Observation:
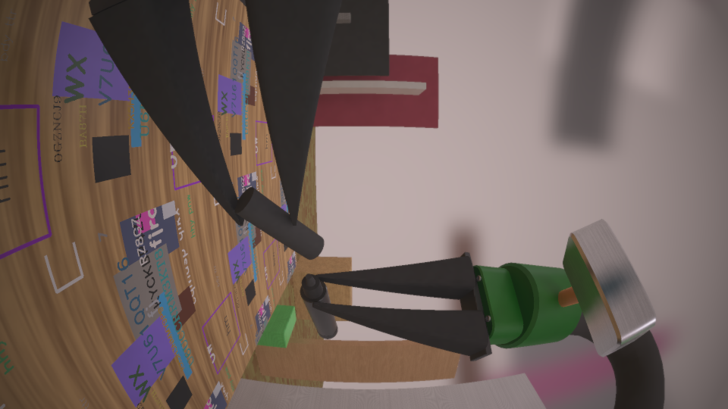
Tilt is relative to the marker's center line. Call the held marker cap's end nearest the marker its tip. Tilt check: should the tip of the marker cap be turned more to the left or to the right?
left
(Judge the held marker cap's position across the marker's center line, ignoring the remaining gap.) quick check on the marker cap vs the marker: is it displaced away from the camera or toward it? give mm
away from the camera, 10.4 mm
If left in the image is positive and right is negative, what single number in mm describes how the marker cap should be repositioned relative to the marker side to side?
+8.1 mm
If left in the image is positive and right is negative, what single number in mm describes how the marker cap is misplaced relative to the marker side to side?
-8.1 mm
